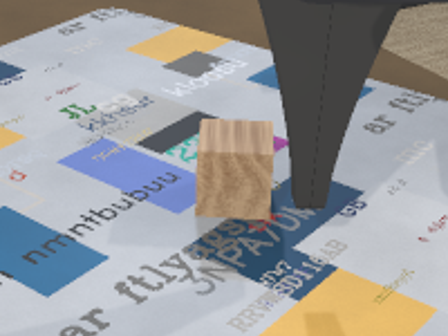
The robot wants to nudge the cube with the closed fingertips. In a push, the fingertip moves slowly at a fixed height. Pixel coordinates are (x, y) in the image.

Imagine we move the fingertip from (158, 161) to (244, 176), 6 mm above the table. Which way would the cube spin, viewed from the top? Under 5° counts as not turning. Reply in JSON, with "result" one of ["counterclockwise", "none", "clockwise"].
{"result": "clockwise"}
